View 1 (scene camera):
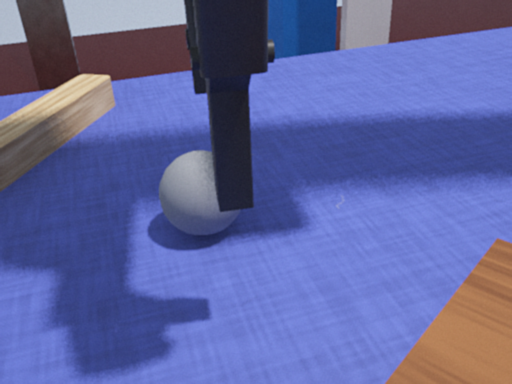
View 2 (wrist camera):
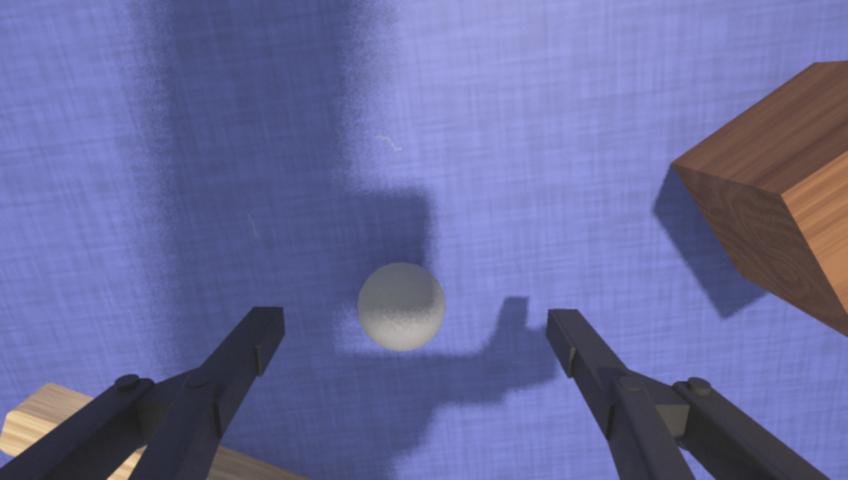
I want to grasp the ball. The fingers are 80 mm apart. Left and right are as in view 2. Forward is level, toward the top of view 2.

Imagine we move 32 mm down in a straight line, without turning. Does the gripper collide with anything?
No
